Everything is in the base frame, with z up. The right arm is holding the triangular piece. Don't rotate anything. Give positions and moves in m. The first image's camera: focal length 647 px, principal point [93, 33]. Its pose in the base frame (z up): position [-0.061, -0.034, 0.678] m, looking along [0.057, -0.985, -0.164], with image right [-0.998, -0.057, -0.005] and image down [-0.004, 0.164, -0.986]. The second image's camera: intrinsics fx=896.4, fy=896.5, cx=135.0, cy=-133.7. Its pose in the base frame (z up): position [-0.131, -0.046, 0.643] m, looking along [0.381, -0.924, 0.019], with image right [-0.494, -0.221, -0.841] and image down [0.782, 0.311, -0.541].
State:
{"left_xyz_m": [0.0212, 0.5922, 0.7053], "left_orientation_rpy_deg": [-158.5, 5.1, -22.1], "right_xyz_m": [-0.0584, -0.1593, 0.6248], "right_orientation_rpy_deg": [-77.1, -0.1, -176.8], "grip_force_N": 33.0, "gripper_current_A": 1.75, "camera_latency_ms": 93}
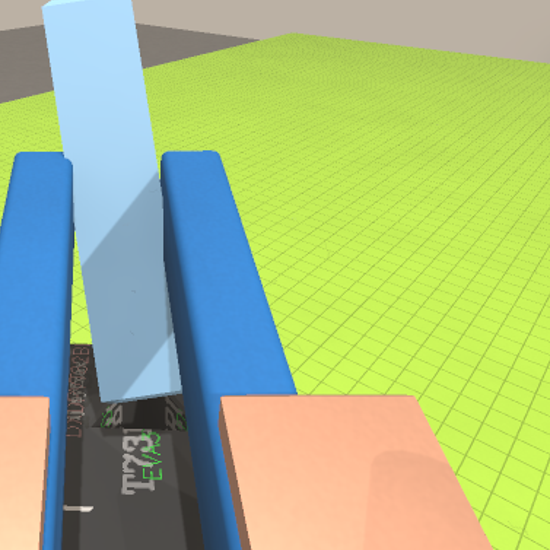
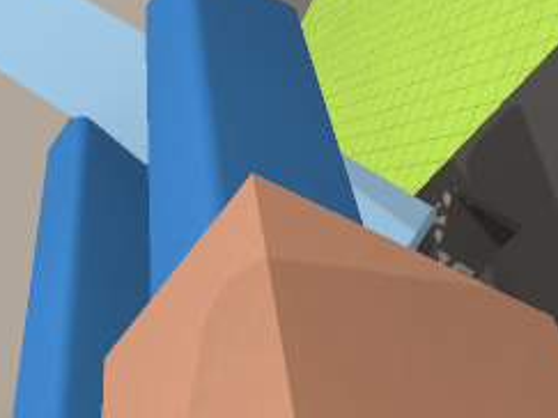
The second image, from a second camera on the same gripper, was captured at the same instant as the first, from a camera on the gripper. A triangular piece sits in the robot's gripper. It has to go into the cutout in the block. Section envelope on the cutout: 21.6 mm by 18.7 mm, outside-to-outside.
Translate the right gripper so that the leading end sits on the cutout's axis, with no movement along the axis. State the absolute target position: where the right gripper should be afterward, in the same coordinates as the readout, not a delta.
[-0.0582, -0.1651, 0.6248]
